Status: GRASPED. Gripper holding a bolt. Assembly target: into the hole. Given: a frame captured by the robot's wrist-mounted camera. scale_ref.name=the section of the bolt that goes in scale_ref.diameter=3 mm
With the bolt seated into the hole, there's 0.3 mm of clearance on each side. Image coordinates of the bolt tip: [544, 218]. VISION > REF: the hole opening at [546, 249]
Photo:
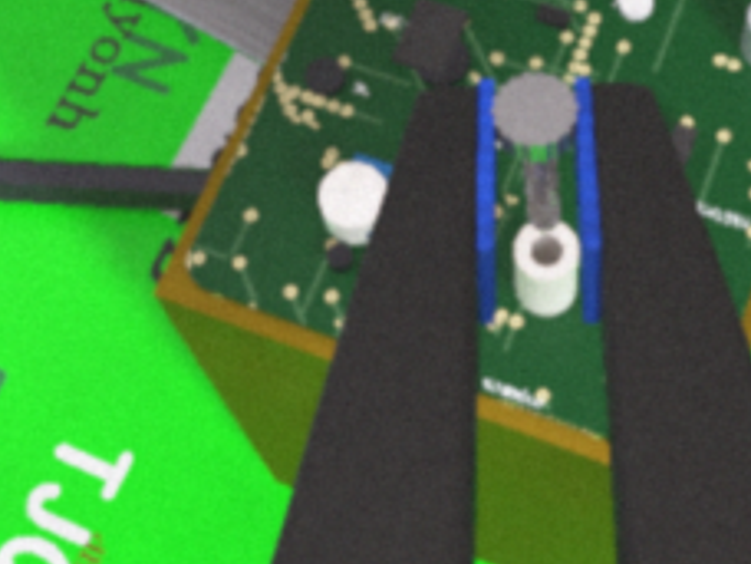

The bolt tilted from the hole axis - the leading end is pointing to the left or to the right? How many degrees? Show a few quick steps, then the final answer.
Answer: Leading end at [544, 218]
10 mm back along its center line: [540, 166]
If it were straight, that would be at [545, 178]
The difference has a component of 5.4 px to the left
At about 11.48 px/mm, that's 5.4 / 11.48 = 0.5 mm
Its back end leans asin(0.5 / 10) = 3° that way, so its leading end points to the right
=> 3° right
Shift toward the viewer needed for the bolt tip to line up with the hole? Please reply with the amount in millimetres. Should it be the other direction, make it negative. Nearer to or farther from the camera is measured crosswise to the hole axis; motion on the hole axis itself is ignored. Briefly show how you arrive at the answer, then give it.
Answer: Leading end at [544, 218], hole at [546, 249]
Gap along the axis ≈ 28.6 mm
Pushed straight in, it lands at [543, 311]
Its miss has a component of 62.6 px toward the viewer
Scale that way ≈ 8.84 px/mm
Offset = 62.6 / 8.84 = 7.1 mm
=> -7.1
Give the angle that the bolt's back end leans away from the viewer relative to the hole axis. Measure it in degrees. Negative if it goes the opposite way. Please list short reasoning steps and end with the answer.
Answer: If it were straight, the bolt would be seen about 20° from end-on
It's seen about 27° from end-on
Its back end leans 27 - 20 = 7° away from the viewer, so its leading end points toward the viewer
=> 7
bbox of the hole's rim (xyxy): [529, 233, 563, 265]
